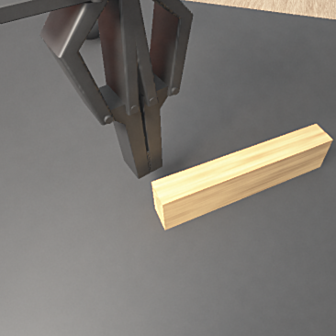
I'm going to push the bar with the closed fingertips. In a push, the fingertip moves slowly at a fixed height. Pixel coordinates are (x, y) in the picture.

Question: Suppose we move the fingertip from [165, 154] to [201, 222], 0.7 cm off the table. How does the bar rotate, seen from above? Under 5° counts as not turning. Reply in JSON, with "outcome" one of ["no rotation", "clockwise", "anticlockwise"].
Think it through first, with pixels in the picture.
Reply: In the picture, it goes mostly down.
The center of mass is at [245, 173]. Projected to the push's height, it's at [243, 181].
The push's line passes left of the center of mass.
Pushing down, left of the center of mass, turns it counterclockwise.
Answer: {"outcome": "anticlockwise"}
